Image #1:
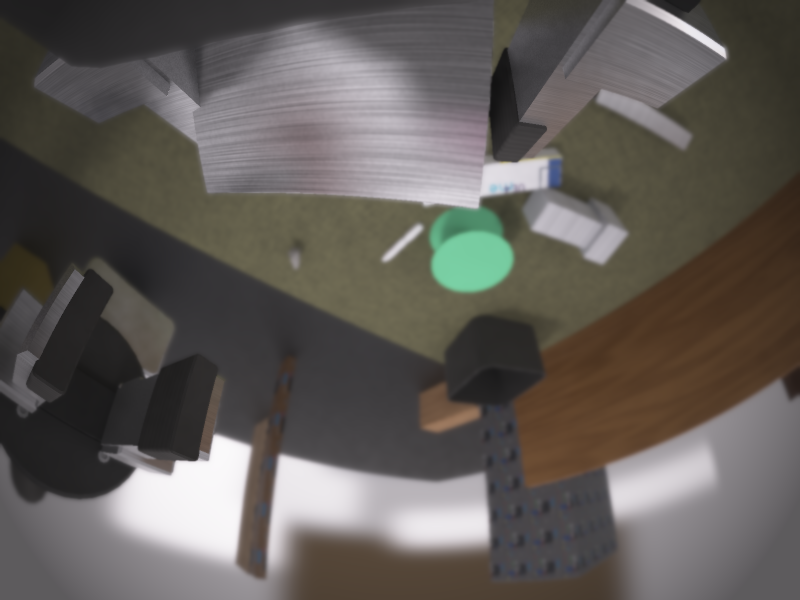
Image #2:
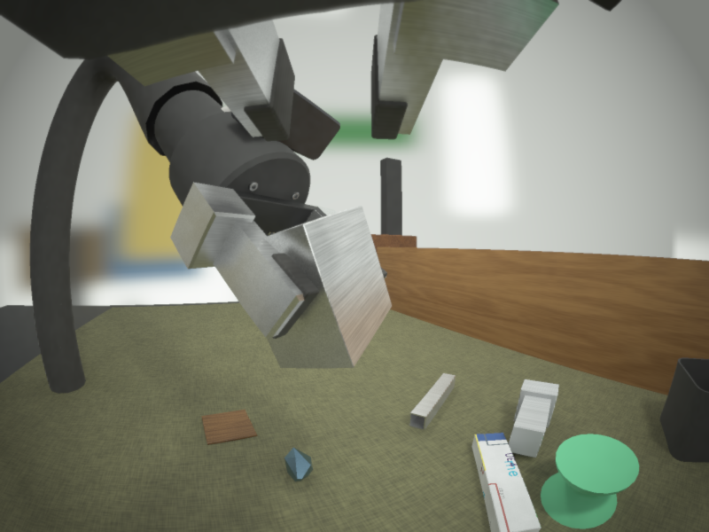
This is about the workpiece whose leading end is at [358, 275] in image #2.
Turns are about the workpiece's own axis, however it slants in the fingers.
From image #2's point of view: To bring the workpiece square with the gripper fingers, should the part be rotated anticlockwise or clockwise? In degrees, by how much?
clockwise, 15°
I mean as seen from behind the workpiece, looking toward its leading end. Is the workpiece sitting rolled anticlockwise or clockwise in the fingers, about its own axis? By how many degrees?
clockwise, 15°
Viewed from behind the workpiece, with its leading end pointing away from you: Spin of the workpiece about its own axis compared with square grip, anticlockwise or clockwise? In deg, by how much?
clockwise, 15°
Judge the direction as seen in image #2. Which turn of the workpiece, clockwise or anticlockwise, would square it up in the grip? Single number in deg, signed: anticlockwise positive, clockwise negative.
-15
